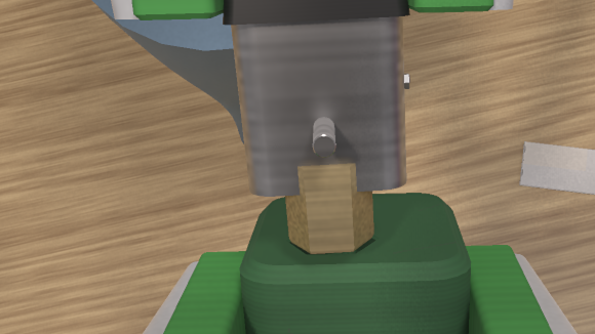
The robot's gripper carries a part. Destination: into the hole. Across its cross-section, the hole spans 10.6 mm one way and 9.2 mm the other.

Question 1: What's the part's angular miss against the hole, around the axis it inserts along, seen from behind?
2 degrees counterclockwise
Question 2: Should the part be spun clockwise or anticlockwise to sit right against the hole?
clockwise
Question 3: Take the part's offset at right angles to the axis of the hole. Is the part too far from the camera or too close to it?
Too close to the camera, by 8.2 mm.
